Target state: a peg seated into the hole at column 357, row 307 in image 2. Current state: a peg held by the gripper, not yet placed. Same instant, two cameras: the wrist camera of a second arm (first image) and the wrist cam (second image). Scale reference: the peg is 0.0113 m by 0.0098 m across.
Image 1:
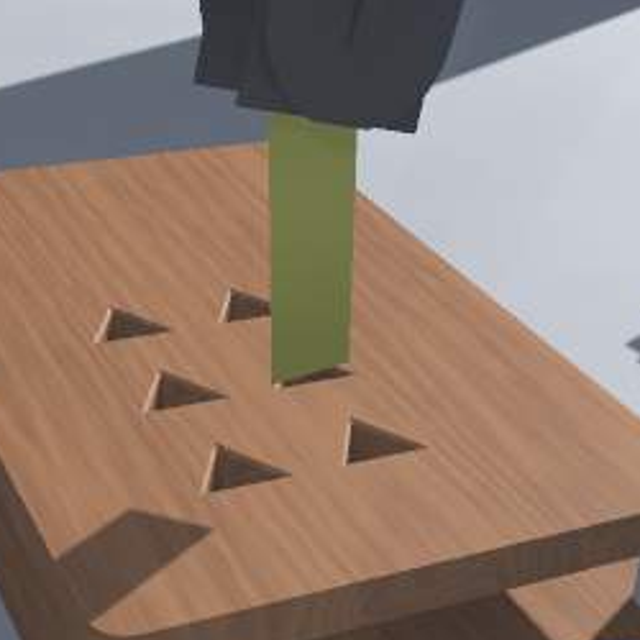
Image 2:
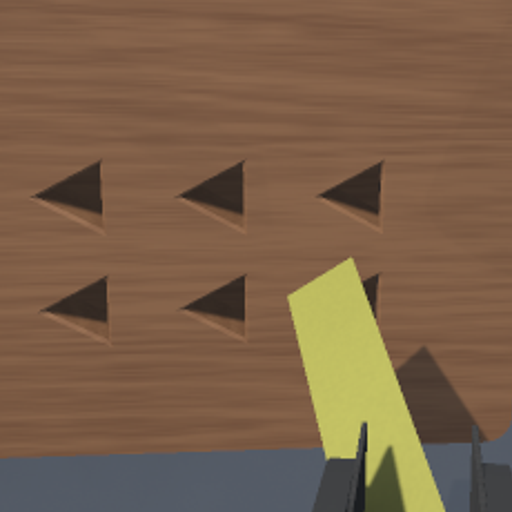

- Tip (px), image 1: (300, 358)

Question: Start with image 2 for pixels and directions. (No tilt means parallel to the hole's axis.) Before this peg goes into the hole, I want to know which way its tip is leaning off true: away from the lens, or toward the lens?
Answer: Toward the lens

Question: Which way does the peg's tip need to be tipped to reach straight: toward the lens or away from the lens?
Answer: Away from the lens, by 8°.
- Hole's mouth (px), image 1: (236, 470)
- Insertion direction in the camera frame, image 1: [-0.05, 0.86, 0.51]

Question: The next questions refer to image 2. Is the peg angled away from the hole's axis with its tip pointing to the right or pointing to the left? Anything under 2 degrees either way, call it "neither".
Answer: Left
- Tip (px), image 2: (329, 289)
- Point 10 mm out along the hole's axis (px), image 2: (358, 342)

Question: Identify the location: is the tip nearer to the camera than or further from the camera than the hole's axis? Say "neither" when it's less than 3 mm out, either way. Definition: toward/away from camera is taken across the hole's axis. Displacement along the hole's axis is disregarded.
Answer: Nearer

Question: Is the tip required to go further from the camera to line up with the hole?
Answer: Yes
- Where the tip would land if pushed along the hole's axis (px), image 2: (331, 249)
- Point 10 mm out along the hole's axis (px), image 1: (237, 405)
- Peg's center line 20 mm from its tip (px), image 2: (360, 387)

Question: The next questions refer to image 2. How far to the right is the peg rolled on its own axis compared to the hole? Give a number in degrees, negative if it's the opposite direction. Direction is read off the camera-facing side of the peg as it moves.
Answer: 0
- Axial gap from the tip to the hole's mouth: 13 mm
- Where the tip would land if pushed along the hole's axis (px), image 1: (297, 438)
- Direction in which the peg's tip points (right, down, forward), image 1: [-0.02, 0.70, 0.71]
